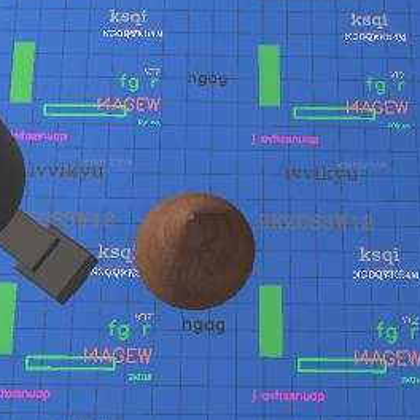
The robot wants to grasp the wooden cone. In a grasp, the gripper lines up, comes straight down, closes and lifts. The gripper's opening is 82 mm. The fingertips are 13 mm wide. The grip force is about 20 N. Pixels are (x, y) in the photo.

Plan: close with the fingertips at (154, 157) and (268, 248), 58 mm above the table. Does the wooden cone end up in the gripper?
No
